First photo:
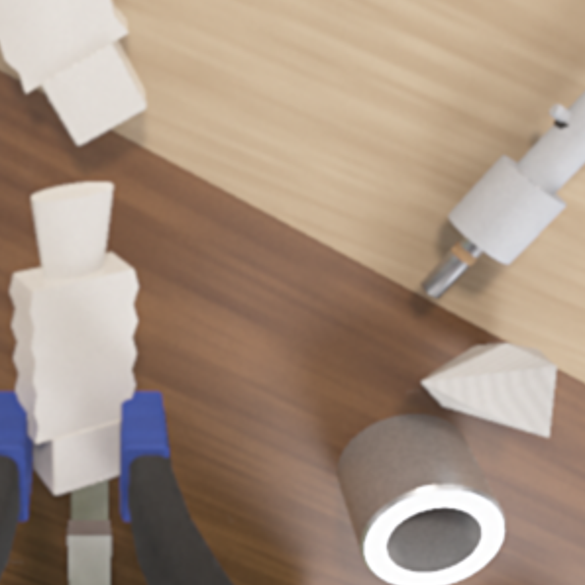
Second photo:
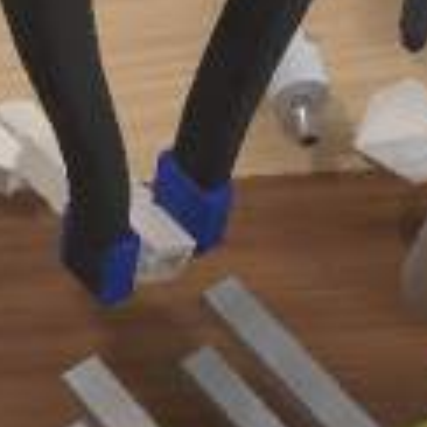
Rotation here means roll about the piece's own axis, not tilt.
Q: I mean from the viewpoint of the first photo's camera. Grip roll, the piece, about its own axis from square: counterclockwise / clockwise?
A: Counterclockwise
